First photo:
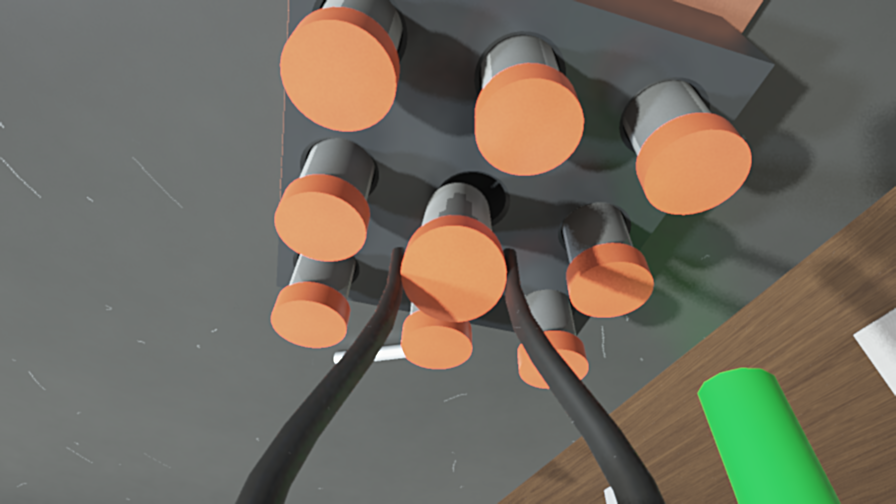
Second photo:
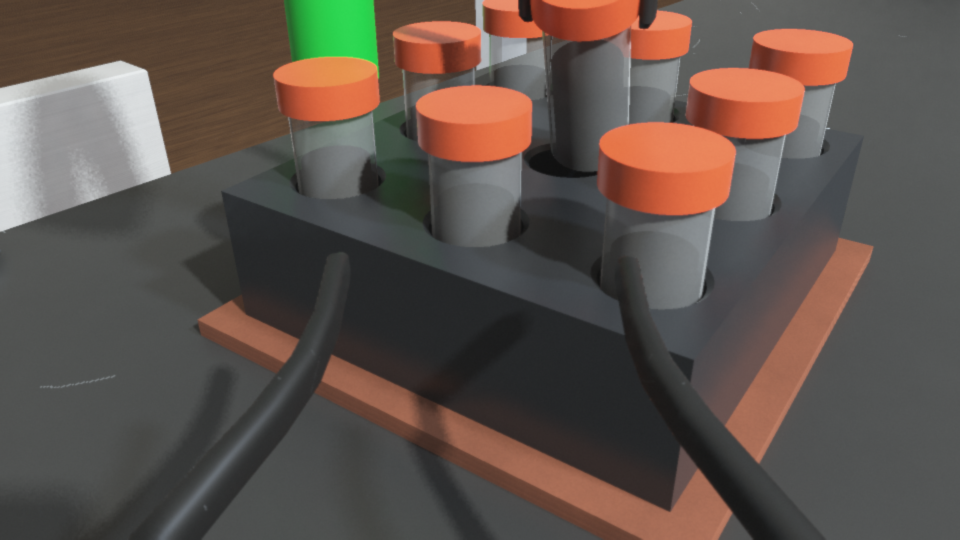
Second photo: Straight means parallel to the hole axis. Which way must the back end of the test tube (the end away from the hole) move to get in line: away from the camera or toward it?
Away from the camera
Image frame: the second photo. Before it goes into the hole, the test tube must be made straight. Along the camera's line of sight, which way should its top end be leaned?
Away from the camera
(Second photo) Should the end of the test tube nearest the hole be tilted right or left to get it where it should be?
left
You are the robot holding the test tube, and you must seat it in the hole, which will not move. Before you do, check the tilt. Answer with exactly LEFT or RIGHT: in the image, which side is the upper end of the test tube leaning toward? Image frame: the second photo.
LEFT
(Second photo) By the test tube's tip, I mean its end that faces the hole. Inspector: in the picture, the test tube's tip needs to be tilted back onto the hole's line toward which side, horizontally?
Left
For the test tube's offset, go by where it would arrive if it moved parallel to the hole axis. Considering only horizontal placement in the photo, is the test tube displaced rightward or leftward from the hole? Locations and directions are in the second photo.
It's displaced rightward.
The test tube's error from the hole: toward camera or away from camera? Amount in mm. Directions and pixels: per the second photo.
Away from camera, 1.0 mm.
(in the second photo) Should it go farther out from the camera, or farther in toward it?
Farther in toward the camera, 1.0 mm.
